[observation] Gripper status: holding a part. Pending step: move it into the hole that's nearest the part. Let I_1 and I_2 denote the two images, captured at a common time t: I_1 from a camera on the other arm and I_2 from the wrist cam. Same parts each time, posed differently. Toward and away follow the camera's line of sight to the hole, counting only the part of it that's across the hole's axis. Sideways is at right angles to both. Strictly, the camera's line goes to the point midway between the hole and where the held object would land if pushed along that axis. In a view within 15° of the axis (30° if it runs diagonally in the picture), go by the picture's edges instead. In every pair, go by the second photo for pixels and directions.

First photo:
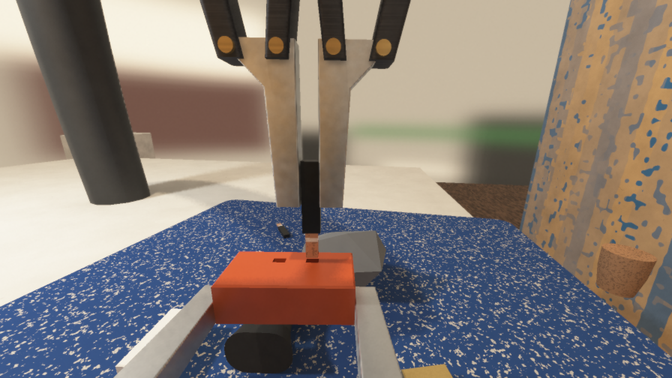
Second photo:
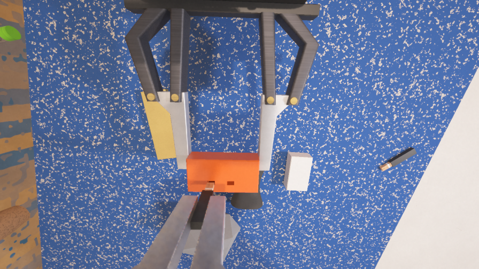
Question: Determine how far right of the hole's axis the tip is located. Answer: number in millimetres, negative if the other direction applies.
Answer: 0

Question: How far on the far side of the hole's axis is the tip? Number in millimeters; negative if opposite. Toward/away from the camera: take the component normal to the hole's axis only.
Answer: 0
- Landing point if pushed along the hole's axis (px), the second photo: (211, 182)

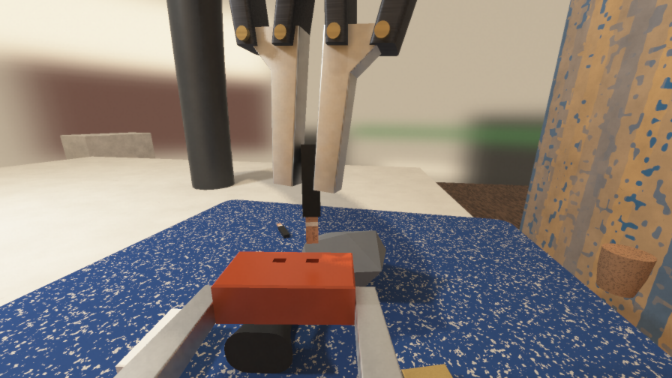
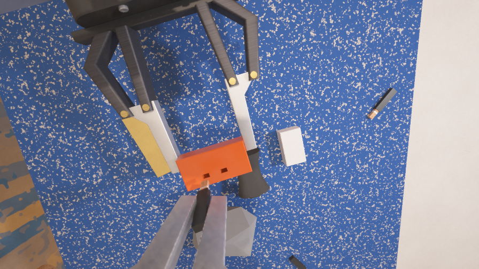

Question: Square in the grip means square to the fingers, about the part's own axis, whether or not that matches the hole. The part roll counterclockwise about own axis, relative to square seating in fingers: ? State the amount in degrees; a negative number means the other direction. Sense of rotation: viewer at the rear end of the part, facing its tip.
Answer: 22

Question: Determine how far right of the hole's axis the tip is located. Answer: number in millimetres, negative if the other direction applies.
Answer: 1

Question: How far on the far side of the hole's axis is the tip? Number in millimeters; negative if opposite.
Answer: 1

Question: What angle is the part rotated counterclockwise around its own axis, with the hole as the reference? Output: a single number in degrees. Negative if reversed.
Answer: 4
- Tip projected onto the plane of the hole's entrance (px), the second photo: (206, 177)

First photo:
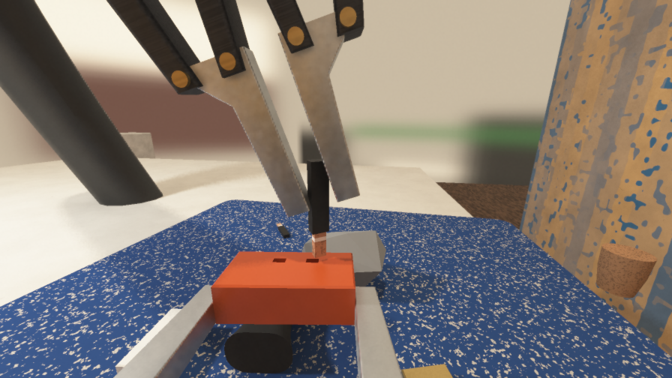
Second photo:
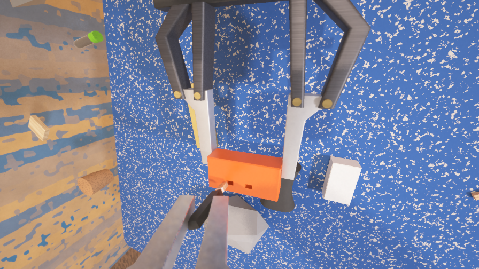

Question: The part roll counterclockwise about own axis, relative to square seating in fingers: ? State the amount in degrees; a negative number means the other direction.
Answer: 27

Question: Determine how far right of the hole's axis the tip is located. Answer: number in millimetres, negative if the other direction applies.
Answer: -2

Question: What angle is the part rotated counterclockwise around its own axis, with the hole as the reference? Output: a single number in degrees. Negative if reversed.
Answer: 27
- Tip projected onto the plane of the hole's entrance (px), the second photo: (226, 182)

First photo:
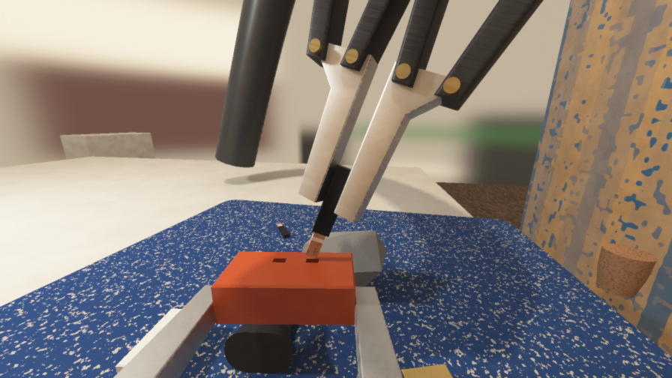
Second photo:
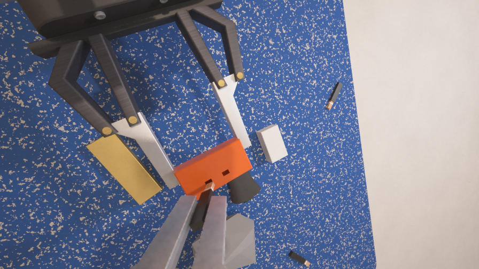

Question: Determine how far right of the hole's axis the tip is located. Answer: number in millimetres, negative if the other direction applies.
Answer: 1

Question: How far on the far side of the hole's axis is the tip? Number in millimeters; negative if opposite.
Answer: 1
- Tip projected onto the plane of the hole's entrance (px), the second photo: (210, 183)

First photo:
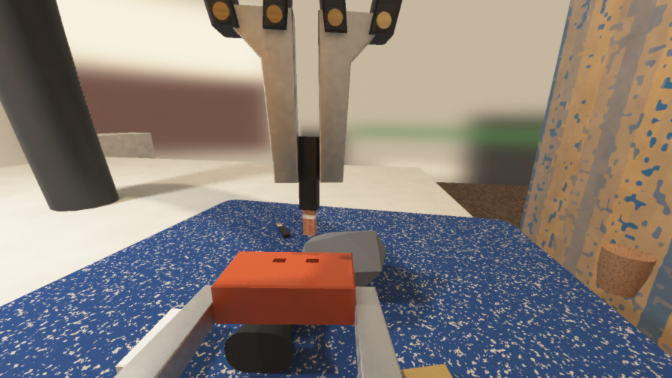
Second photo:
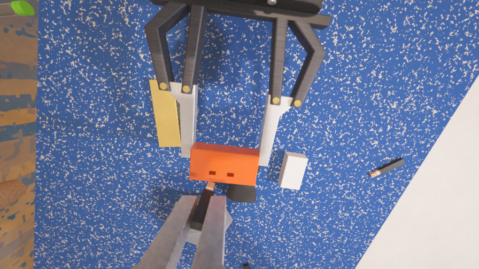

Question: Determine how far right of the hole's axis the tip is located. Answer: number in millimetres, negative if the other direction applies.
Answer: 2

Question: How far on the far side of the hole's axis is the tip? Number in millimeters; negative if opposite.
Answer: 2
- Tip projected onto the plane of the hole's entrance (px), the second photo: (213, 176)

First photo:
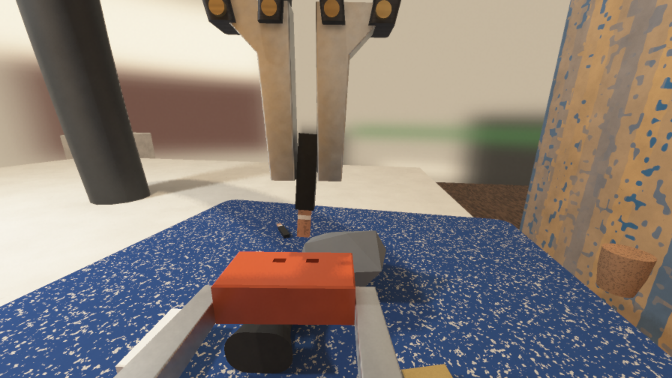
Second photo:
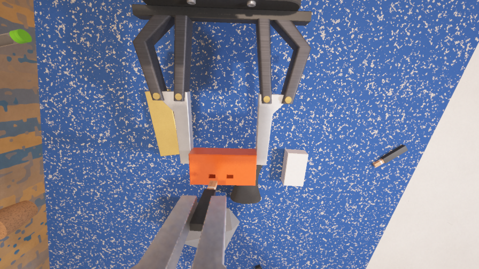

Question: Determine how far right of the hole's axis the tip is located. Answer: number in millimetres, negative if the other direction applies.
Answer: 3

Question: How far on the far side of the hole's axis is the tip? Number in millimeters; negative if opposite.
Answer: -2
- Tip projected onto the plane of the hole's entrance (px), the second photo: (216, 174)
